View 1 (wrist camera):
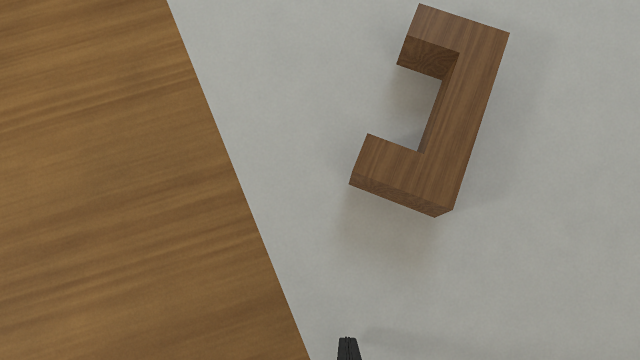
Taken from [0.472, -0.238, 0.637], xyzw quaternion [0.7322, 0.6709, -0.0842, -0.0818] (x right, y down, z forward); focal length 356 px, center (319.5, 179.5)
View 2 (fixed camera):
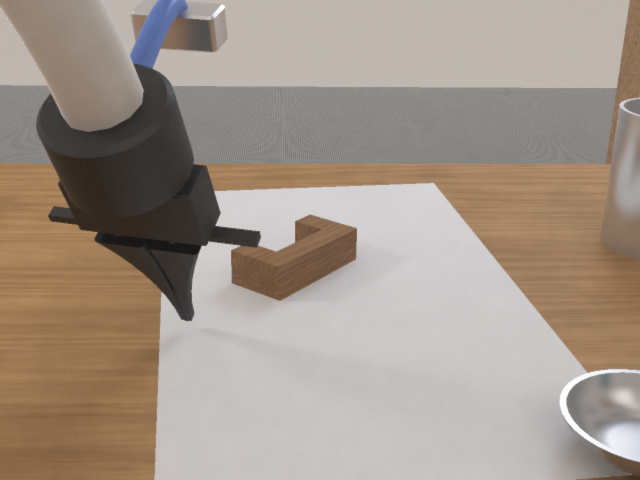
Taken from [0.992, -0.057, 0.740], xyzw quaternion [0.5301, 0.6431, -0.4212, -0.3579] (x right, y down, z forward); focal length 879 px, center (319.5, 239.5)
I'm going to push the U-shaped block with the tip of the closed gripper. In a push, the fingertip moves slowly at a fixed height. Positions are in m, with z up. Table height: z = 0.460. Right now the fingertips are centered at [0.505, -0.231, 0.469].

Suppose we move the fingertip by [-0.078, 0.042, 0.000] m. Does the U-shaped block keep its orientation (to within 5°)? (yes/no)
yes
